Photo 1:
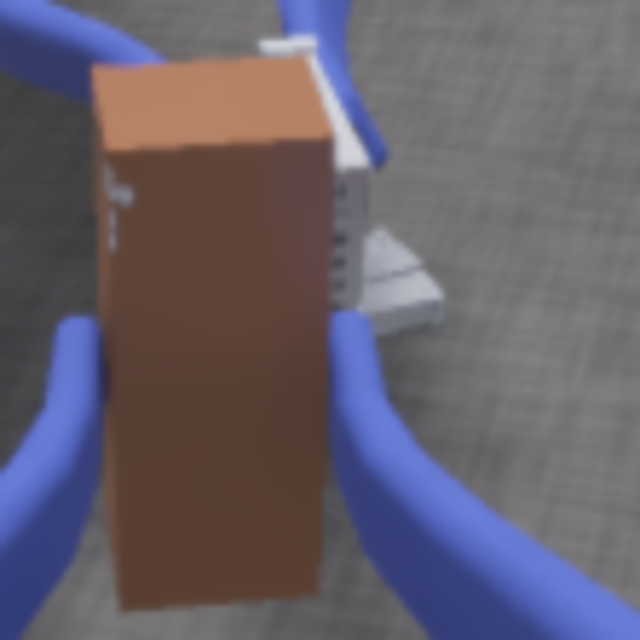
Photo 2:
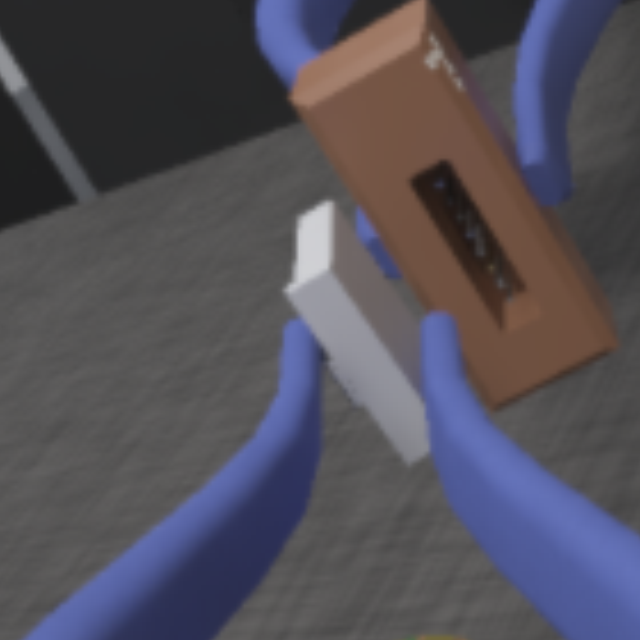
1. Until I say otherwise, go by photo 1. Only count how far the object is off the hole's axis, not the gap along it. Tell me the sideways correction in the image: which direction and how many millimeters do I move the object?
Left, 14.1 mm
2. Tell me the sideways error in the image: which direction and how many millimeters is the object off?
Right, 14.1 mm
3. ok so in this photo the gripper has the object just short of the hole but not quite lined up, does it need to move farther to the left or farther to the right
farther to the left
